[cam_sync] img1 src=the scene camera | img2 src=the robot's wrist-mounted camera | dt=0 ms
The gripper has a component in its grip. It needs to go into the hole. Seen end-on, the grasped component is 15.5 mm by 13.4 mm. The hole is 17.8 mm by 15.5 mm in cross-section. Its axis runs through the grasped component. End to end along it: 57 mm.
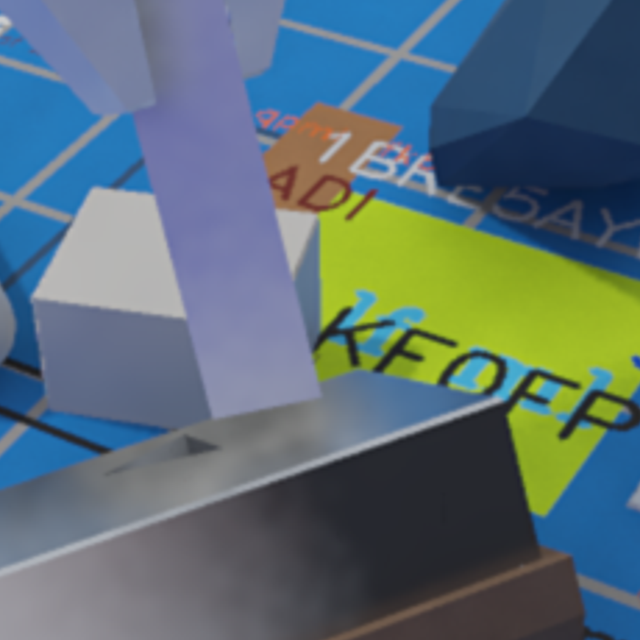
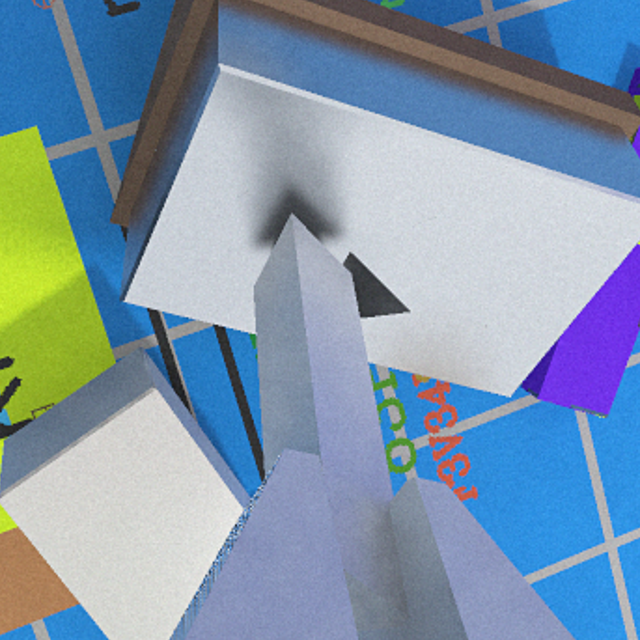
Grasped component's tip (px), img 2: (298, 258)
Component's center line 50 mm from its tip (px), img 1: (180, 39)
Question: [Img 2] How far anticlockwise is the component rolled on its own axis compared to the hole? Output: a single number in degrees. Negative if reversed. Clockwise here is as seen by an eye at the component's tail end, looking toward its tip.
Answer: 0
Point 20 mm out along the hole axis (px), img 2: (370, 392)
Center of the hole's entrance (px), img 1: (170, 452)
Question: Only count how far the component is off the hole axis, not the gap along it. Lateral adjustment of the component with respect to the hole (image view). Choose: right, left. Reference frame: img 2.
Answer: Right
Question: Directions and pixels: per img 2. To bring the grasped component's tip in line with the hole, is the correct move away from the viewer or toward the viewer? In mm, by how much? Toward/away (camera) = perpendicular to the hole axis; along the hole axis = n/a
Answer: Away, 13.9 mm
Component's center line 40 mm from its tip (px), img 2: (325, 474)
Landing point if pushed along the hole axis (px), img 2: (297, 240)
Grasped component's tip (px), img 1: (272, 399)
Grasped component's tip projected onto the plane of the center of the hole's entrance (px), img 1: (279, 428)
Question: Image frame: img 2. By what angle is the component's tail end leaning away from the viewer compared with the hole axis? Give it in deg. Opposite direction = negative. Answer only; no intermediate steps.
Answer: -2
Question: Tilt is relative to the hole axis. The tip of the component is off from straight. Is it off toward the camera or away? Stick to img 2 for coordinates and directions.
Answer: away
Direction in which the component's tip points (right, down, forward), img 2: [-0.05, -0.59, 0.81]
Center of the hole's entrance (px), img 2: (355, 297)
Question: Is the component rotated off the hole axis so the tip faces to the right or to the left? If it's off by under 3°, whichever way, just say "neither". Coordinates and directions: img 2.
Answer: neither
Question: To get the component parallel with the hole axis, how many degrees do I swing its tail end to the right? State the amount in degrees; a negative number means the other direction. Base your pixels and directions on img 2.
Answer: -1
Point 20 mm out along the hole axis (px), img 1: (131, 315)
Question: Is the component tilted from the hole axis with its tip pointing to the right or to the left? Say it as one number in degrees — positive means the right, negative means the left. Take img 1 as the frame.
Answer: -1
